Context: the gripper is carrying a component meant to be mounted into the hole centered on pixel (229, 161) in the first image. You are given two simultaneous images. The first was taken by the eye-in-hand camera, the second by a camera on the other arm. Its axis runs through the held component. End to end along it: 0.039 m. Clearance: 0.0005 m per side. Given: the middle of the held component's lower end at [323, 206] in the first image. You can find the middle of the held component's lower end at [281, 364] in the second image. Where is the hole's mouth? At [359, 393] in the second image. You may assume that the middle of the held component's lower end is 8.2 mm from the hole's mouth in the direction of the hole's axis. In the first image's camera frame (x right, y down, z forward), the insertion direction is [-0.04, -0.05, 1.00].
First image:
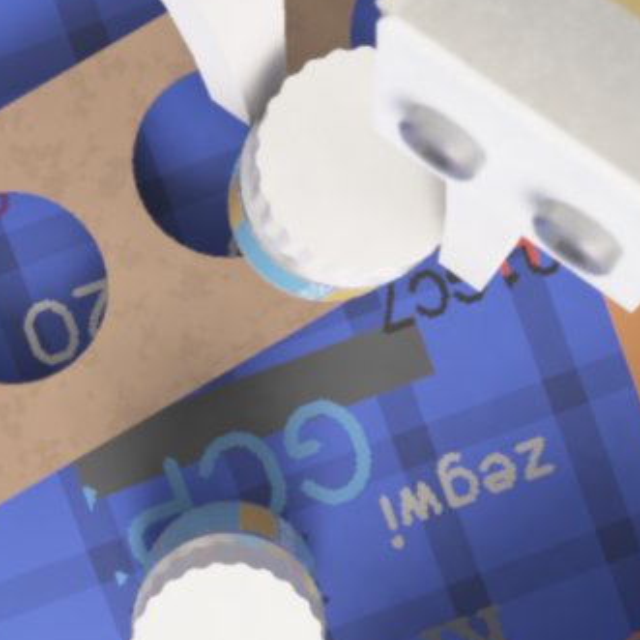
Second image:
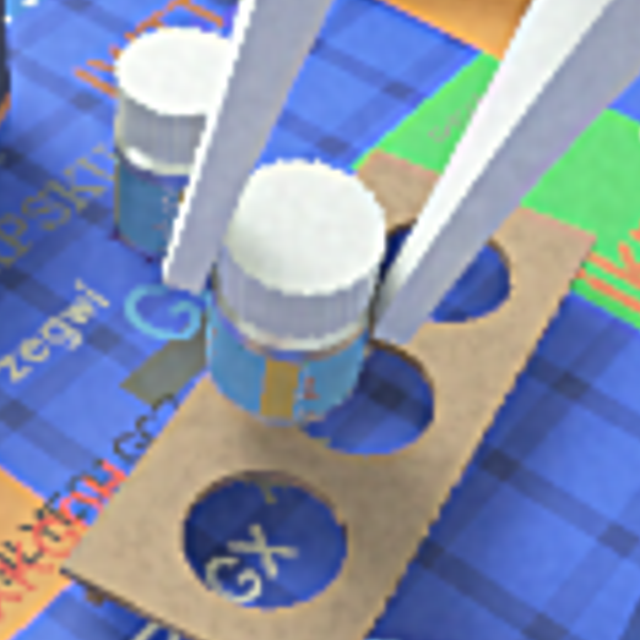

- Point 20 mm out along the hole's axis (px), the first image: [227, 156]
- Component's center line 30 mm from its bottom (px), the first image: [357, 170]
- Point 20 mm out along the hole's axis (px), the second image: [373, 315]
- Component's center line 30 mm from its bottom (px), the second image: [298, 260]
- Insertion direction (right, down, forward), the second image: [-0.03, 0.64, 0.77]
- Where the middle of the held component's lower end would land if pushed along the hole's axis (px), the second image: [277, 396]
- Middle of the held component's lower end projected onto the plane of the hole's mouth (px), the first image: [320, 206]
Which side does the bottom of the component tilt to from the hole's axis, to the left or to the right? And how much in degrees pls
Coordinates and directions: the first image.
Left, 4°
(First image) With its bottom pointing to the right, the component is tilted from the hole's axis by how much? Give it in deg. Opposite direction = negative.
-4
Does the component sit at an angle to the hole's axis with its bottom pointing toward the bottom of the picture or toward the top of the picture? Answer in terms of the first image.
Down
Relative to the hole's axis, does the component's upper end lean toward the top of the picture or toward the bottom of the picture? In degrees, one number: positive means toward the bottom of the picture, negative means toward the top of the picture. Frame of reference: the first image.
-8
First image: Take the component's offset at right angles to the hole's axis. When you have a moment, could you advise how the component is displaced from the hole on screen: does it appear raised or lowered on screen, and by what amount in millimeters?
Lowered, 6.3 mm
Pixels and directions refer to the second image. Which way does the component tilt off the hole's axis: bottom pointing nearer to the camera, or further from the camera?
Further
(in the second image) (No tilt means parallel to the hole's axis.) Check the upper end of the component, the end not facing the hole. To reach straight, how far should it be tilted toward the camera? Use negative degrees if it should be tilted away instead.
-9°
